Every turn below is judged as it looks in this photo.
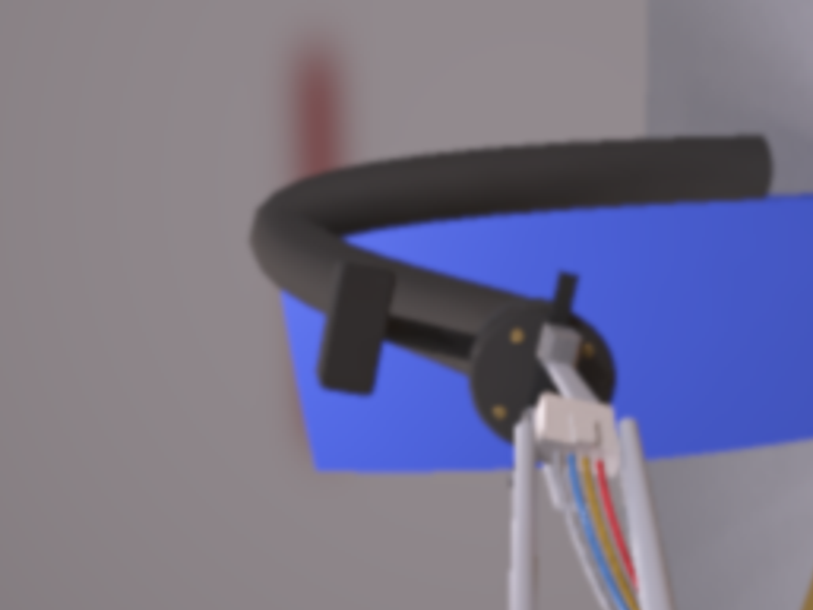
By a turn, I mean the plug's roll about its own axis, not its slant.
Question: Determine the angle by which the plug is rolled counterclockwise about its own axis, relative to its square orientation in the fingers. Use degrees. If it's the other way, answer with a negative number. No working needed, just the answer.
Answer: -17
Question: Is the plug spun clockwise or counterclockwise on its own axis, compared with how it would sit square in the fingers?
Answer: clockwise
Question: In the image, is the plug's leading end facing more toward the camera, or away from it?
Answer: away
